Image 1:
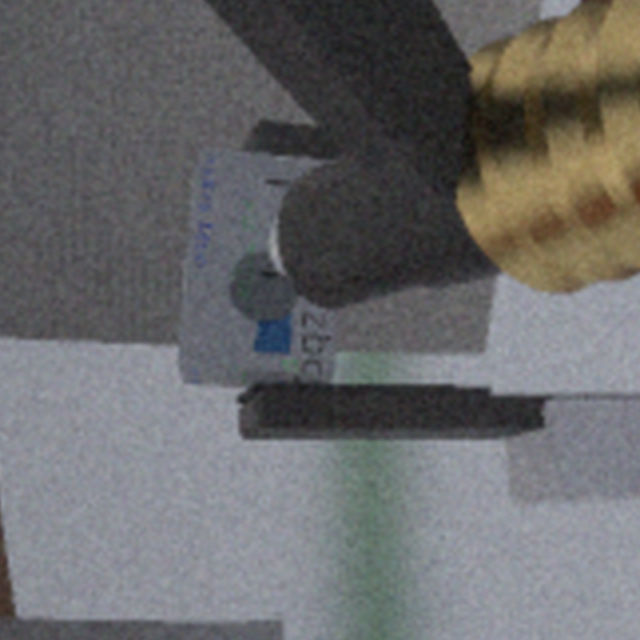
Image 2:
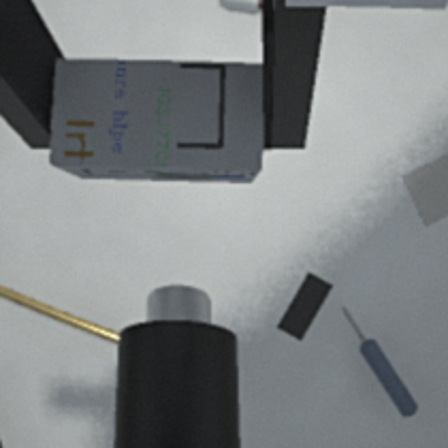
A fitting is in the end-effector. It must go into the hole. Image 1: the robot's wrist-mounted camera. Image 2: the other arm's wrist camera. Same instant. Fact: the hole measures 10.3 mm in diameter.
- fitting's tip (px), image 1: x=300, y=247
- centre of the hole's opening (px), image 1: x=264, y=286
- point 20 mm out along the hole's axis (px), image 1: x=268, y=245
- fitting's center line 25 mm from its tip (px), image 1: x=421, y=205
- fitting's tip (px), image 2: x=178, y=297
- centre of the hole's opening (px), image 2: x=185, y=176
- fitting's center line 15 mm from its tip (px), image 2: x=177, y=393
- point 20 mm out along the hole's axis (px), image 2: x=182, y=302
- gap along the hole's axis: 18.8 mm
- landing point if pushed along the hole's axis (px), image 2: x=181, y=173
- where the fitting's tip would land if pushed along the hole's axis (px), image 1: x=293, y=286
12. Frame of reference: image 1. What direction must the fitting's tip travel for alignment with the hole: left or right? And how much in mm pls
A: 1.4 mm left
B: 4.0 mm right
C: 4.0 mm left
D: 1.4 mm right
C
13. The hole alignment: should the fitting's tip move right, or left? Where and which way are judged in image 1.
left
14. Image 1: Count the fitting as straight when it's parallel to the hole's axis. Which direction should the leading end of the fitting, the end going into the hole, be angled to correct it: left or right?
right
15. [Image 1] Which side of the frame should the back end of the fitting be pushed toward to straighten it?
Left
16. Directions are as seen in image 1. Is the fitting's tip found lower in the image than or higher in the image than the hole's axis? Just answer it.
higher
